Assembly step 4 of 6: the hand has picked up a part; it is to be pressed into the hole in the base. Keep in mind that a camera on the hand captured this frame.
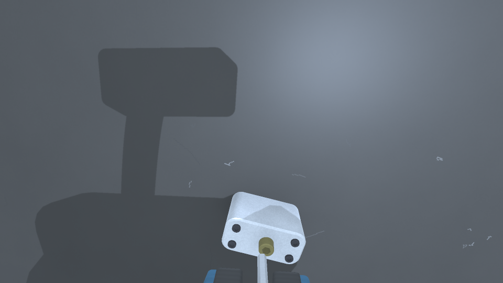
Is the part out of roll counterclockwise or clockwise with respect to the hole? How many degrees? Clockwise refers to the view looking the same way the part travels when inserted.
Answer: Unclear from this view: somewhere between 2° counterclockwise and 37° counterclockwise. I'd look again from closer, or from another side.

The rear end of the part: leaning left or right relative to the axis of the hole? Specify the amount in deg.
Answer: 2° right

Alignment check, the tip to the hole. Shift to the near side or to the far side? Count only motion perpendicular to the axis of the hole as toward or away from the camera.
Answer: Far side
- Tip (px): (261, 256)
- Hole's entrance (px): (266, 250)
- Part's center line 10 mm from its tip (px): (262, 276)
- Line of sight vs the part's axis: 44°
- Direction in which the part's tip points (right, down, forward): [0.02, -0.29, 0.96]

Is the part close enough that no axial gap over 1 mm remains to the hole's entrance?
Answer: No
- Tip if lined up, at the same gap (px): (266, 263)
